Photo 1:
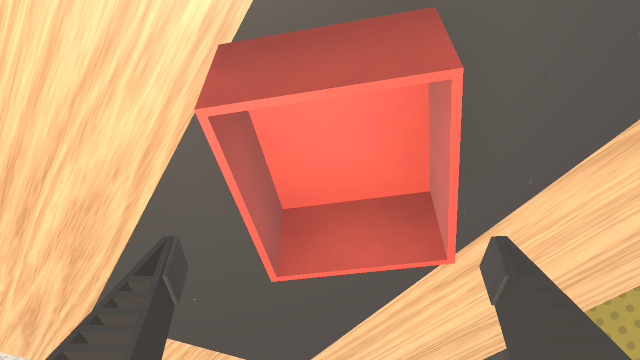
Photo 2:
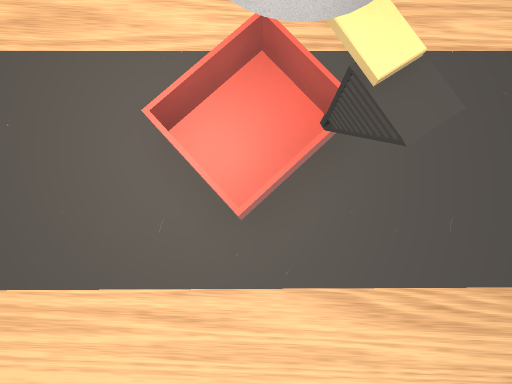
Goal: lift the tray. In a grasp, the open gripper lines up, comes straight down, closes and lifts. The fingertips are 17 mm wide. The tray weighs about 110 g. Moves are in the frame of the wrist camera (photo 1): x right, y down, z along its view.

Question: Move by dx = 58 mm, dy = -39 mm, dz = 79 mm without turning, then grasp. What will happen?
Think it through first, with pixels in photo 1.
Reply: Open fingertips: (340, 153) and (538, 153)
Their height above the table: 21 mm
Way in: clear.
The fingers overlap it by 34 mm from their tips.
Width at the pads: 6 mm
Once gripped, the pads press on it head-on.
Weight: about 110 g
Center of mass: (343, 152), 50 mm horizontally from the middle of where it's gripped
The pads can hold that.
Answer: It's held firmly, and lifts cleanly.
